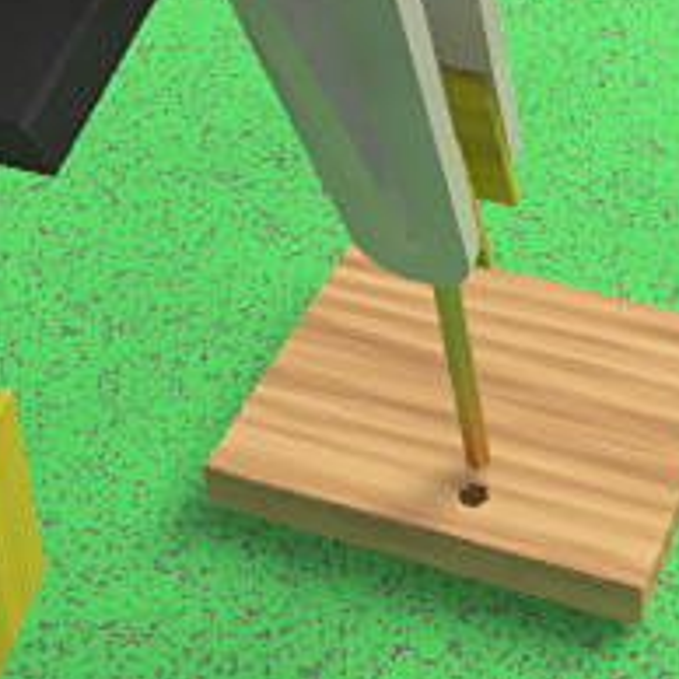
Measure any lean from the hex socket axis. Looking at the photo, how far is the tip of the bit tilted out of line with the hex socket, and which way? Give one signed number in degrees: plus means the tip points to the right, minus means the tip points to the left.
4°
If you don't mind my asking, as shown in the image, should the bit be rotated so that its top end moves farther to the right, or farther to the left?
Its top end should move 4° farther to the right.
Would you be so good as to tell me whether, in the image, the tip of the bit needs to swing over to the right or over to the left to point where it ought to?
It needs to swing 4° over to the left.
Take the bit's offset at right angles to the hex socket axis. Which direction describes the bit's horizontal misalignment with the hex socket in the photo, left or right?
Right
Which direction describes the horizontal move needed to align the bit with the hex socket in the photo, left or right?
Left
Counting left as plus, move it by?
1.4 mm
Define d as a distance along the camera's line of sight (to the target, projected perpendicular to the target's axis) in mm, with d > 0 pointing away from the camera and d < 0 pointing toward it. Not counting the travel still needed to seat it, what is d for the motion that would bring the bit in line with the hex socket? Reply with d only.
-5.5
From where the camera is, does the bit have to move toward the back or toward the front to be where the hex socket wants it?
front
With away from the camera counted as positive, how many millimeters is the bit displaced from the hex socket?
5.5 mm
